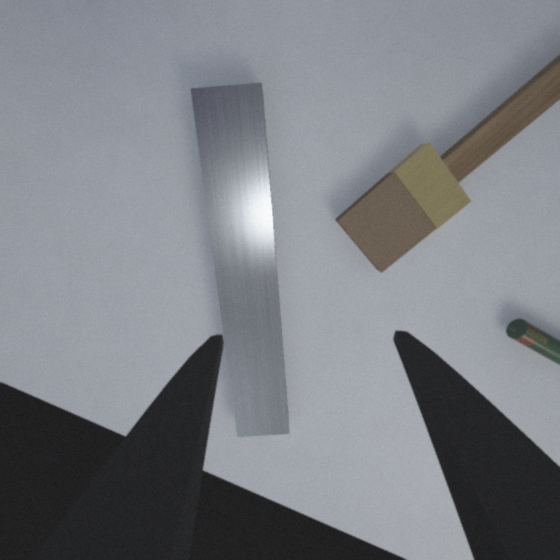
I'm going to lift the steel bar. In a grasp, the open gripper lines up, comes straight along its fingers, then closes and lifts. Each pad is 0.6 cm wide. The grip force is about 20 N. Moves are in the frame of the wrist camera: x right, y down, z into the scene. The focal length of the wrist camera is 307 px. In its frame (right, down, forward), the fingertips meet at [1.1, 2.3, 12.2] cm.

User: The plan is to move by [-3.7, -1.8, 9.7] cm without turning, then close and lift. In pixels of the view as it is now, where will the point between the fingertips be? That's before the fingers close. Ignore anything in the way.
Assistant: [243, 286]

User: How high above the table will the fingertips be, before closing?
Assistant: 0.5 cm

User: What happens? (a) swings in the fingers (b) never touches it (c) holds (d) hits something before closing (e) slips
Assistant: c

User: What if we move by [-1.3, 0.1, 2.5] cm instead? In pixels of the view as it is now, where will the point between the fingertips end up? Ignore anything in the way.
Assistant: [276, 328]

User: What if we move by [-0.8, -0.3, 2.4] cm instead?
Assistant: [286, 322]

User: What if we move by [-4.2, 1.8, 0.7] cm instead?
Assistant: [206, 376]

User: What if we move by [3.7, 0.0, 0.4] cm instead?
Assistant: [398, 334]

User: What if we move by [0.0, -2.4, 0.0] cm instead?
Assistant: [308, 277]

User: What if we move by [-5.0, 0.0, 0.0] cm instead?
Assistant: [182, 336]

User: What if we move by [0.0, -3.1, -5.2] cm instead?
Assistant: [329, 240]

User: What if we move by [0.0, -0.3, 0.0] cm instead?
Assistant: [308, 329]
